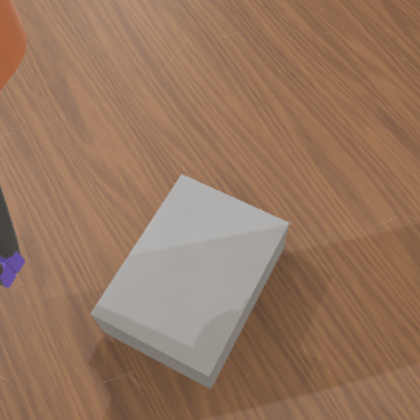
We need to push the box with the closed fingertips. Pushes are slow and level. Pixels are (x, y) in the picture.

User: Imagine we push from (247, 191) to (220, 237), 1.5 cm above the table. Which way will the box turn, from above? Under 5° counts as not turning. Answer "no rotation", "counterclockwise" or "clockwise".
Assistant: no rotation
